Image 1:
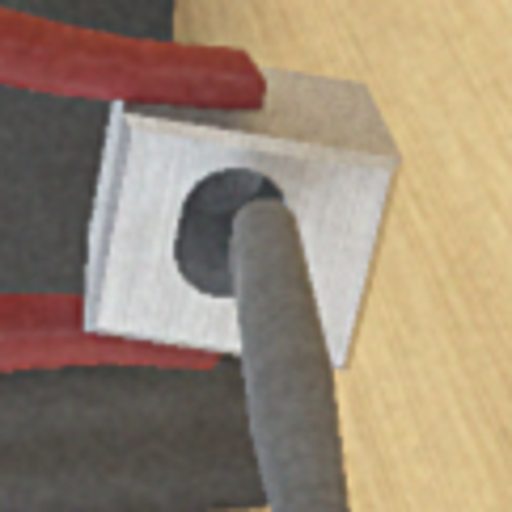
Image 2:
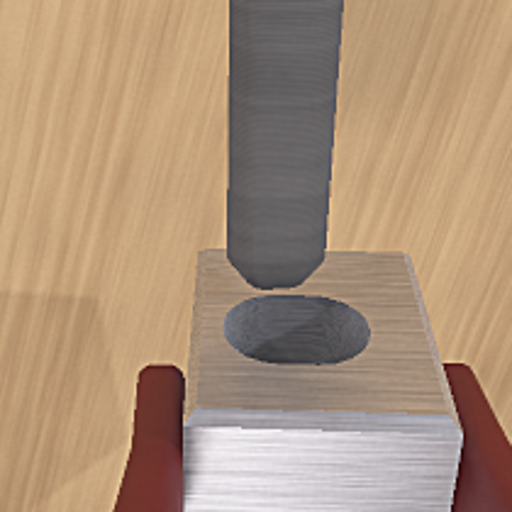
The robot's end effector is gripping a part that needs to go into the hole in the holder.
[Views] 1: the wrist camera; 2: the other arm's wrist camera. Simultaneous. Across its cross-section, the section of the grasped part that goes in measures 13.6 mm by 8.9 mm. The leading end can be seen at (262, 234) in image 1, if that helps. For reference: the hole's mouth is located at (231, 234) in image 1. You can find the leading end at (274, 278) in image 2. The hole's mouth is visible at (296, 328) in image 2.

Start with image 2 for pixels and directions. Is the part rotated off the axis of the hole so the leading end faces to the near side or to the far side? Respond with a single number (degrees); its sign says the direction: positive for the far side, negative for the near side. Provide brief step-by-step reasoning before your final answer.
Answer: If it were straight, the part would be seen about 56° from end-on
It's seen about 55° from end-on
Its tail end leans 56 - 55 = 1° to the near side, so its leading end points to the far side
Answer: 1
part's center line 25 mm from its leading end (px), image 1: (275, 308)
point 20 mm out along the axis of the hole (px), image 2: (303, 202)
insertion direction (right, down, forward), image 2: [0.01, 0.89, 0.46]
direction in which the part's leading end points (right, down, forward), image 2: [0.01, 0.88, 0.47]
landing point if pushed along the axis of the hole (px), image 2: (273, 313)
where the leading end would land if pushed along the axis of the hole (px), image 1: (258, 218)

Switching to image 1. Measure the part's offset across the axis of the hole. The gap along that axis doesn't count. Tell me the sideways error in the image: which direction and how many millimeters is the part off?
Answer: Right, 4.2 mm

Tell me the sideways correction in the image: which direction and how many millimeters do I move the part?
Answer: Left, 4.2 mm
